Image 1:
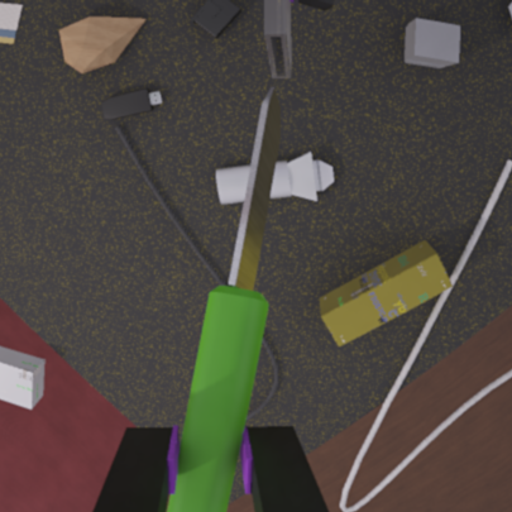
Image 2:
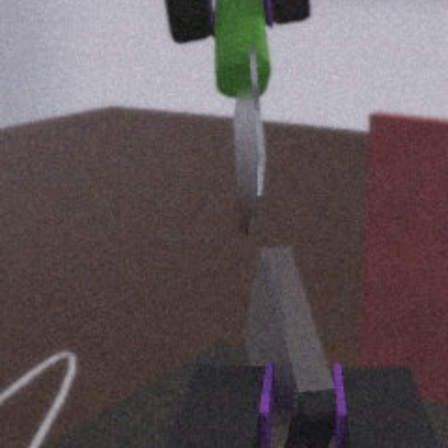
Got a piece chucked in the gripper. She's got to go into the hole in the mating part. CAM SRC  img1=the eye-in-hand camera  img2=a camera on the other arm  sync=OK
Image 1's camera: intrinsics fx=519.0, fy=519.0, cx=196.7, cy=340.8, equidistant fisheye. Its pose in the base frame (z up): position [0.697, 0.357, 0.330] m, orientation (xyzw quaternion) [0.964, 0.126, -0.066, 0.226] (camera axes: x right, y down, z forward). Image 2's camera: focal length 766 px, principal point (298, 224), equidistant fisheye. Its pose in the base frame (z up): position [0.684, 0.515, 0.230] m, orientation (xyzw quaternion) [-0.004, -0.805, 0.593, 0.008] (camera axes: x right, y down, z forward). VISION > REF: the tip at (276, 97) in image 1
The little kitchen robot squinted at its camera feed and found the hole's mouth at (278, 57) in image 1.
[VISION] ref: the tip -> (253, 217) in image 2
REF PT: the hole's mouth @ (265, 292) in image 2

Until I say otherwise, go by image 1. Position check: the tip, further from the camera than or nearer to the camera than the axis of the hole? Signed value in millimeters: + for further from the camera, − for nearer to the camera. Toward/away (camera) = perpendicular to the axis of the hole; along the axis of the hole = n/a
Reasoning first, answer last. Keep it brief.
Image 1: tip at (276, 97), hole at (278, 57)
Image 2: tip at (253, 217), hole at (265, 292)
Let g be the gap along the axis, d the offset away from image 1's camera, and s the offset to the right in image 1
s ≈ -0.6 mm
In image 1 it looks 11.2 mm out along the axis: 0.85 g + 0.53 d = 11.2
In image 2 it looks 16.0 mm out along the axis: 0.76 g - 0.63 d + 0.14 s = 16.0
Solving: g = 16.6 mm, d = -5.5 mm
So: -5.5

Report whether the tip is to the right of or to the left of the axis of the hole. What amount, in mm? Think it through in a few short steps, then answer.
Tip at (276, 97), hole at (278, 57)
Gap along the axis ≈ 16.6 mm
Pushed straight in, it lands at (276, 48)
Its miss has a component of 2.2 px to the left
Scale that way ≈ 3.47 px/mm
Offset = 2.2 / 3.47 = 0.6 mm
So: left, 0.6 mm

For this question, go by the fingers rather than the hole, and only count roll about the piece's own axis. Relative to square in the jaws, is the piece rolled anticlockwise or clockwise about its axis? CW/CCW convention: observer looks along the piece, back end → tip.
anticlockwise

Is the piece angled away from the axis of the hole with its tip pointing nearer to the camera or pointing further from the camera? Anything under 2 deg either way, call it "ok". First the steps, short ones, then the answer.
If it were straight, the piece would be seen about 62° from end-on
It's seen about 63° from end-on
Its back end leans 63 - 62 = 1° further from the camera, so its tip points nearer to the camera
So: ok

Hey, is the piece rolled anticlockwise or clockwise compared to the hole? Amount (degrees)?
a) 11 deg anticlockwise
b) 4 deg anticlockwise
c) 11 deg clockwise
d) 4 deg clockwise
b

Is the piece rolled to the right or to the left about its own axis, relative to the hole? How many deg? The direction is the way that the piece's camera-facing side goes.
left, 4 deg

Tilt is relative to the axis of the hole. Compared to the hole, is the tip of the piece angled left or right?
Right.
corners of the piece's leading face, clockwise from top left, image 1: (271, 86), (274, 87), (280, 107), (278, 107)
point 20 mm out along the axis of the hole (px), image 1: (278, 116)
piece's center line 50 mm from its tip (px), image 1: (244, 273)
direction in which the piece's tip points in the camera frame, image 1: [0.19, -0.98, -0.02]
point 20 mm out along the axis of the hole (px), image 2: (247, 225)
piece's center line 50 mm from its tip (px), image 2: (244, 89)
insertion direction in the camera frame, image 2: [0.23, 0.67, -0.70]
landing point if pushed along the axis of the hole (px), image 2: (269, 273)

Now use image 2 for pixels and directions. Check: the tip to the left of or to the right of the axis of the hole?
right

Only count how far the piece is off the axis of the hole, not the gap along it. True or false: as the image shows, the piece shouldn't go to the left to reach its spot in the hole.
False
